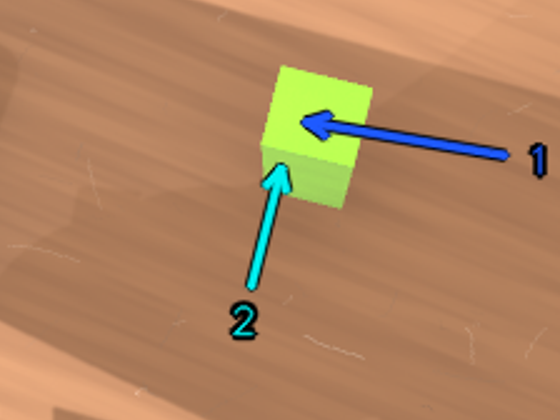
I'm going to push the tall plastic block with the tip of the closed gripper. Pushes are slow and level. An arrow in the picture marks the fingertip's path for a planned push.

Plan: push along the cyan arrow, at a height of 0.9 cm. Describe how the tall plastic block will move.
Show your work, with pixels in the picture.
The push goes from [251, 286] to [281, 168].
In the picture, it goes mostly up.
The center of mass is at [314, 143]. Projected to the push's height, it's at [311, 163].
The push's line passes left of the center of mass.
Pushing up, left of the center of mass, turns it clockwise.
Answer: It slides, and turns clockwise by about 35° (seen from above).
